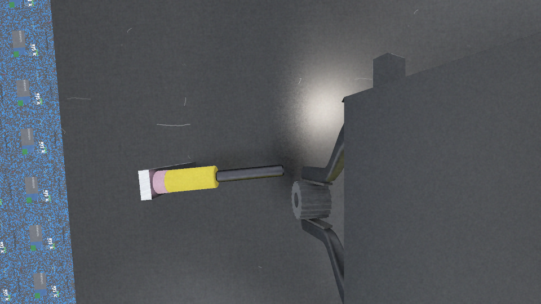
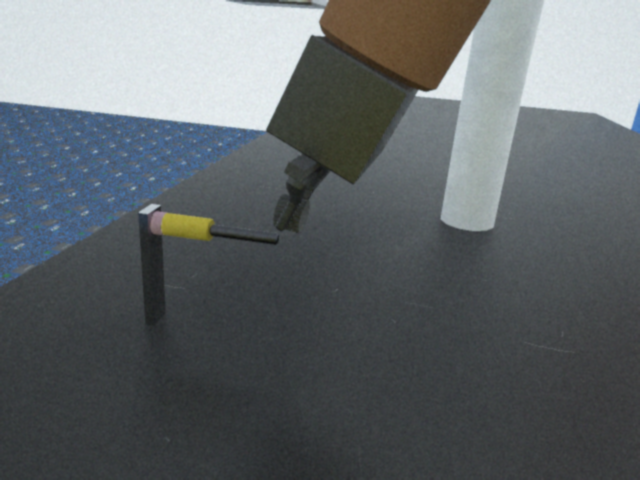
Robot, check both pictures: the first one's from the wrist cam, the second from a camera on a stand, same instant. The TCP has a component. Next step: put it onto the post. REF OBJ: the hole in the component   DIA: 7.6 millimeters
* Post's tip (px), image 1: (283, 170)
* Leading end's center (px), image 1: (296, 199)
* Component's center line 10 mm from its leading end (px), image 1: (315, 199)
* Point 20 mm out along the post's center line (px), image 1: (315, 167)
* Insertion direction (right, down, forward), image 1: [-1.00, 0.10, -0.01]
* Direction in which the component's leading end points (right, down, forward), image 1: [-0.99, 0.00, -0.14]
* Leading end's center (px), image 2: (279, 209)
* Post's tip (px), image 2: (278, 239)
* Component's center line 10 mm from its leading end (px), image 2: (296, 214)
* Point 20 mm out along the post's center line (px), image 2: (310, 243)
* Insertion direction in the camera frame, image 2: [-0.98, -0.13, 0.13]
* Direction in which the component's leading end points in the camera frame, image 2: [-0.94, -0.28, 0.17]
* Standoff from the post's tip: 3 mm
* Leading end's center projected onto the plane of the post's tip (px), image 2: (273, 209)
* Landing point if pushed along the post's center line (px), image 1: (289, 200)

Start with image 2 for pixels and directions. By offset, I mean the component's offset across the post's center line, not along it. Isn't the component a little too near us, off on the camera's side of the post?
Yes

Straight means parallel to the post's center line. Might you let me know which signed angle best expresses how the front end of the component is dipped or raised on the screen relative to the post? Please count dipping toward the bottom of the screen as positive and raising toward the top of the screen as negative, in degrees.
-9°

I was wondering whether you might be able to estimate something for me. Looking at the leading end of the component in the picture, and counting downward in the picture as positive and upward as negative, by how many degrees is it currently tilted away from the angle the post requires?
-9°

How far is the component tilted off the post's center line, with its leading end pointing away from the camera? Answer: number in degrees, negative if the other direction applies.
3

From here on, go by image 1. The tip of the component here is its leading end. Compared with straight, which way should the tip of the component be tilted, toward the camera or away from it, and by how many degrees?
Away from the camera, 8°

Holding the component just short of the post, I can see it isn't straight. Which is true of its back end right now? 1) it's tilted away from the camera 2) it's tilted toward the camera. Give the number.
1

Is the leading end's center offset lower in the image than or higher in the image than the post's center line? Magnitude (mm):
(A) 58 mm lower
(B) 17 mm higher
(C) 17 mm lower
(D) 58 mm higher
C

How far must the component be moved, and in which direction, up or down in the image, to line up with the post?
17 mm up
